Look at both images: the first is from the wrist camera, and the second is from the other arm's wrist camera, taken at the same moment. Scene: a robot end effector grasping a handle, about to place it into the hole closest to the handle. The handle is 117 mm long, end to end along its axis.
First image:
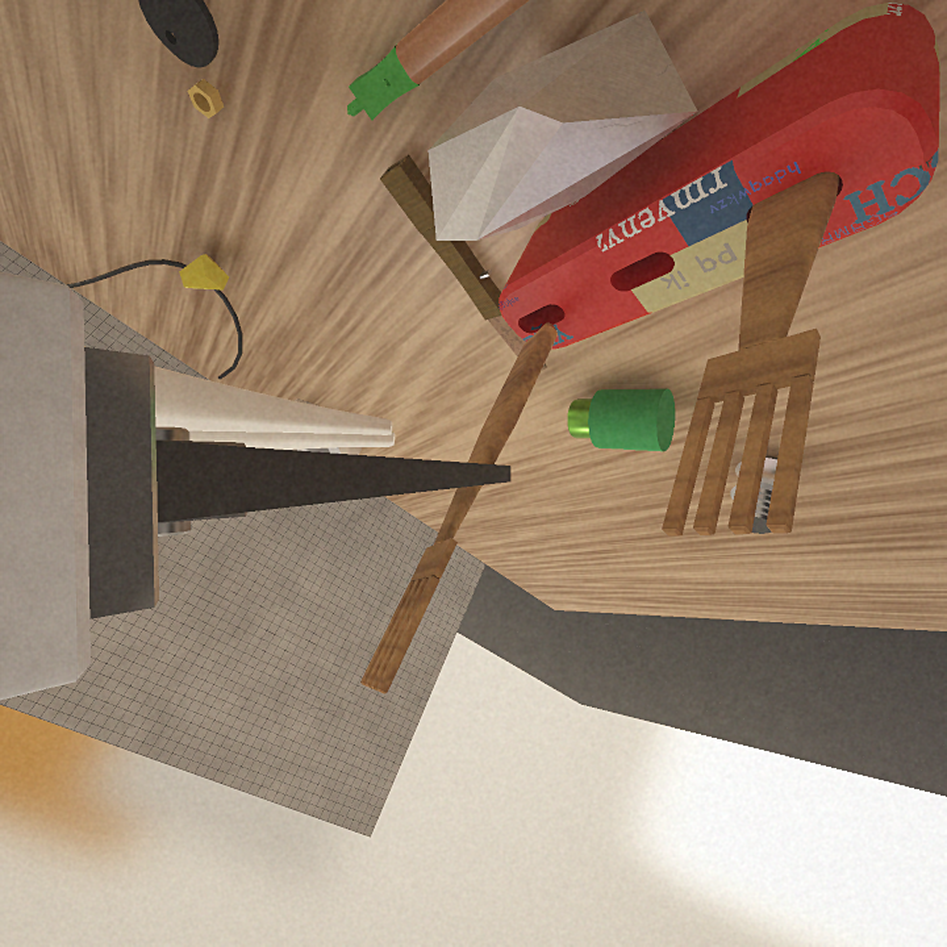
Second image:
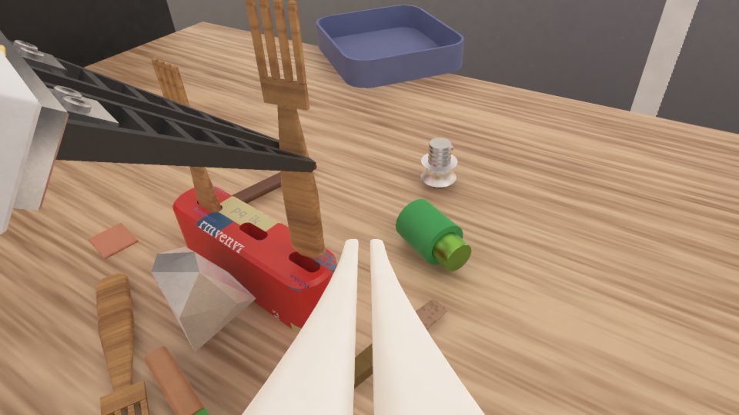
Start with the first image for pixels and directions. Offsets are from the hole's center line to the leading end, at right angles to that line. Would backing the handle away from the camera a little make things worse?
Yes
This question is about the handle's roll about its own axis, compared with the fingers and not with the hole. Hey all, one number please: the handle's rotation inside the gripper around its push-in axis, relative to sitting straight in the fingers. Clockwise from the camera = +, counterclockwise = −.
-27°
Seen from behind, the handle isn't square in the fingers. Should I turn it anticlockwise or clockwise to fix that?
clockwise
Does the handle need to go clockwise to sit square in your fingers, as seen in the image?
Yes
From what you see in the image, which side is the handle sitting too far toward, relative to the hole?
The right
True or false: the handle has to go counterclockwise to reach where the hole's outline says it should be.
False.
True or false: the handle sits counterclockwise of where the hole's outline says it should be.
True.
